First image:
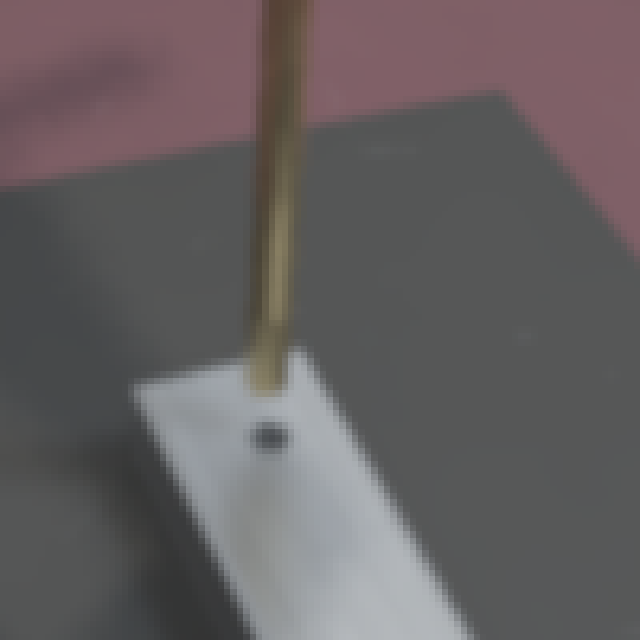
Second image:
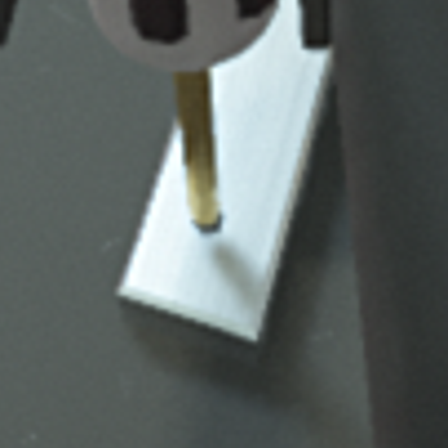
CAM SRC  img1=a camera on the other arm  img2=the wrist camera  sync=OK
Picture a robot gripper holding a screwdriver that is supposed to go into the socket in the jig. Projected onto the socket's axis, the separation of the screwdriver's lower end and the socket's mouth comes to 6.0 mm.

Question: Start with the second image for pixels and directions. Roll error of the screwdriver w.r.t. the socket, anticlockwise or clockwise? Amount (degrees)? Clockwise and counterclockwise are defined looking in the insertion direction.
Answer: Unclear from this view: somewhere between 26° clockwise and 6° anticlockwise. I'd look again from closer, or from another side.
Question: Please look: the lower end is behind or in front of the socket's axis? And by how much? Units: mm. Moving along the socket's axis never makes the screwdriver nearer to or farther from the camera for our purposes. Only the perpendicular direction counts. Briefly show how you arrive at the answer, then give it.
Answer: The second image: lower end at [204, 210], socket at [207, 219]
The first image: lower end at [265, 385], socket at [269, 437]
Let g be the gap along the axis, d the offset away from the second image's camera, and s the offset to the right in the second image
s ≈ -0.3 mm
In the second image it looks 1.1 mm out along the axis: 0.37 g + 0.93 d = 1.1
In the first image it looks 5.0 mm out along the axis: 0.71 g - 0.48 d - 0.51 s = 5.0
Solving: g = 6.0 mm, d = -1.2 mm
So: 1.2 mm in front
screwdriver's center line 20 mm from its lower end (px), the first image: [275, 223]
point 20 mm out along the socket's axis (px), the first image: [278, 281]
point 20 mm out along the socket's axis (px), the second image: [201, 154]
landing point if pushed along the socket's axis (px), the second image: [206, 228]
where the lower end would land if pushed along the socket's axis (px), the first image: [263, 429]
